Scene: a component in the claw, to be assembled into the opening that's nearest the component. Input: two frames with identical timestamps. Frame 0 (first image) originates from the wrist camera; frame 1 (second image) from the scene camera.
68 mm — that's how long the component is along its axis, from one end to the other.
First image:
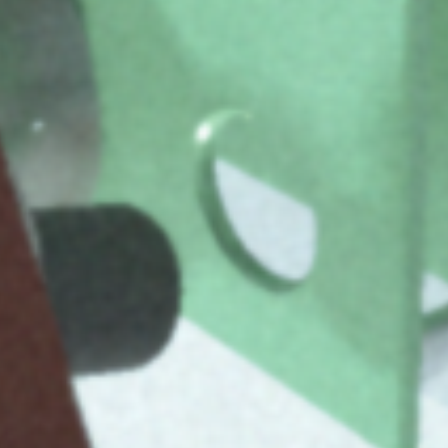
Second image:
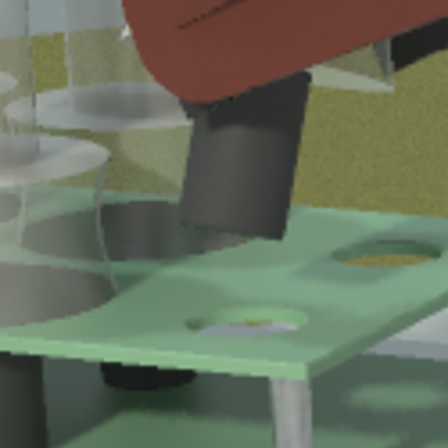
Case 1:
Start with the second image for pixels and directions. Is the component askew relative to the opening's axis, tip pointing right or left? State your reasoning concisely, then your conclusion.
Tip at x=230, y=232
10 mm back along its center line: x=243, y=154
If it were straight, that would be at x=225, y=154
The difference has a component of 17.7 px right
At about 8.07 px/mm, that's 17.7 / 8.07 = 2.2 mm
Its tail end leans asin(2.2 / 10) = 13° that way, so its tip points left
=> Left

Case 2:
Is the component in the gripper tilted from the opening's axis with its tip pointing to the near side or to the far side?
Near side

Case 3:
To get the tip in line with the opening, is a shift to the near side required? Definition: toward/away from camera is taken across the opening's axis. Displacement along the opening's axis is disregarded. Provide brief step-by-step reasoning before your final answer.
The second image: tip at x=230, y=232, opening at x=247, y=321
The first image: tip at x=128, y=287, opening at x=251, y=202
Let g be the gap along the axis, d the offset away from the second image's camera, and s the offset to the right in the second image
s ≈ -1.5 mm
In the second image it looks 11.4 mm out along the axis: 0.97 g + 0.25 d = 11.4
In the first image it looks 2.5 mm across the axis (down is positive): -1.0 d + 0.07 s = 2.5
Solving: g = 12.4 mm, d = -2.6 mm
=> No

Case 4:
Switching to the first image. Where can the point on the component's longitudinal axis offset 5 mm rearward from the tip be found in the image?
x=79, y=291

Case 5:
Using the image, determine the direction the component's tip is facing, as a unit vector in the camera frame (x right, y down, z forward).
[0.85, -0.09, 0.52]

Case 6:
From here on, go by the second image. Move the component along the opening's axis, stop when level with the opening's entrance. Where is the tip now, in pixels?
x=235, y=326

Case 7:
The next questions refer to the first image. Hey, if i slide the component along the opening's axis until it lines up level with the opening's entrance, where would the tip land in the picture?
x=253, y=234
